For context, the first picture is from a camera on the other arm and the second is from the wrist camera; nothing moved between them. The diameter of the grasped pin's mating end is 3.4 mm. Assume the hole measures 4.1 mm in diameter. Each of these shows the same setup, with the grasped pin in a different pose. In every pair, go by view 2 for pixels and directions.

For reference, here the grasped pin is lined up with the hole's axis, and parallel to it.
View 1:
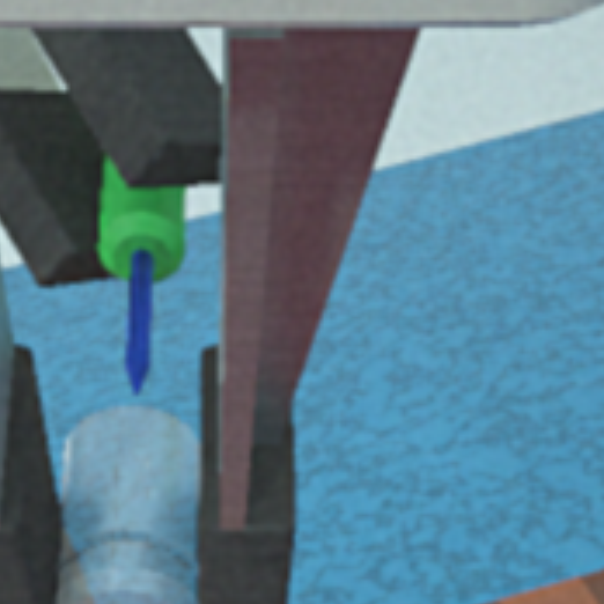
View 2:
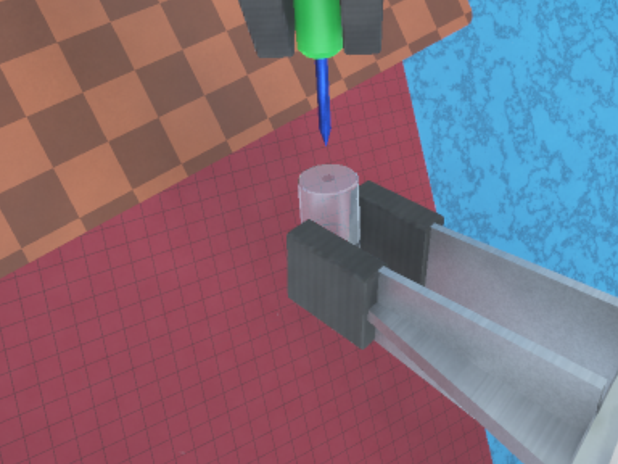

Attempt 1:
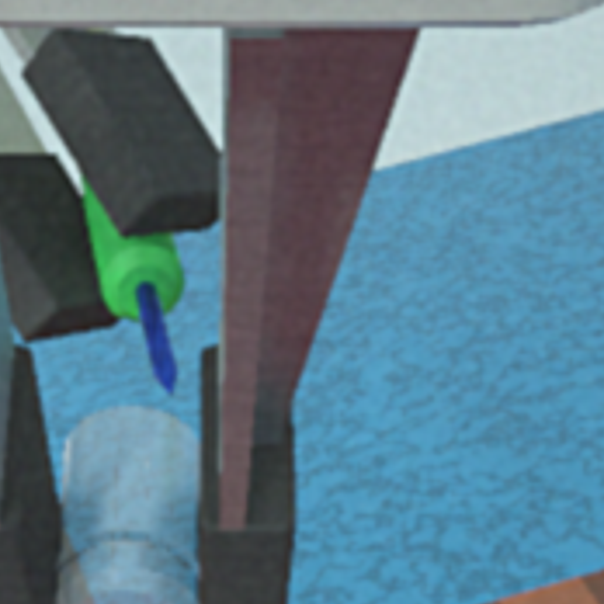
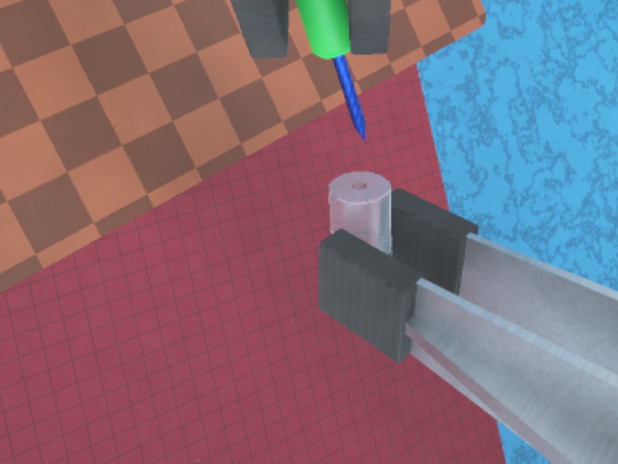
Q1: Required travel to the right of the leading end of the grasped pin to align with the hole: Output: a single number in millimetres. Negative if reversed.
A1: -2
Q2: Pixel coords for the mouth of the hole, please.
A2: (359, 185)

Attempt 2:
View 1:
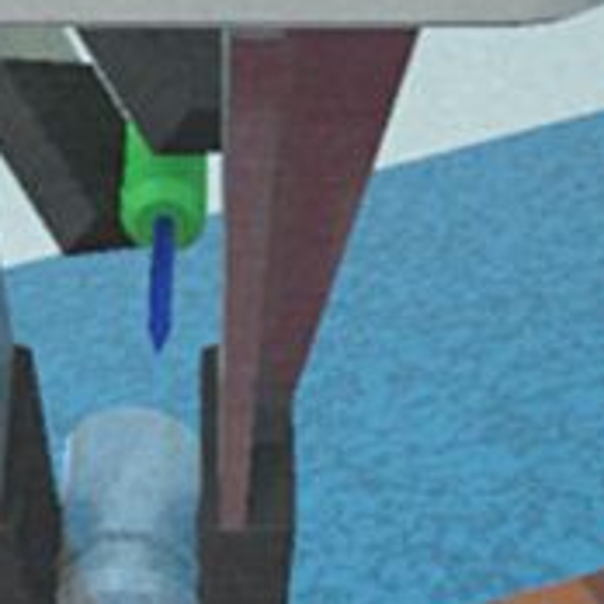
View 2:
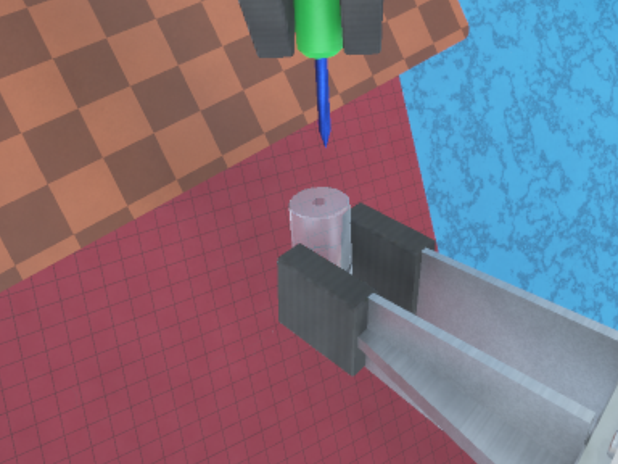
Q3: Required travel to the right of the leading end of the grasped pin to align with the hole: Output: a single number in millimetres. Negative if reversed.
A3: -3
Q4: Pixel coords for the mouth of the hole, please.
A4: (319, 201)
